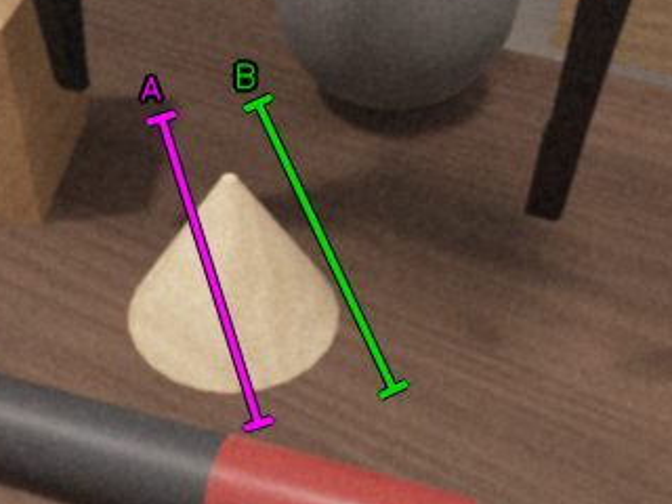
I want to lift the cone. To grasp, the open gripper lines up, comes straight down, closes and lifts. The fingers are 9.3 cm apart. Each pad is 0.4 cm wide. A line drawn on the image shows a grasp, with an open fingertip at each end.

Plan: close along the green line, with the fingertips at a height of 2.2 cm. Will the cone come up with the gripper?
No
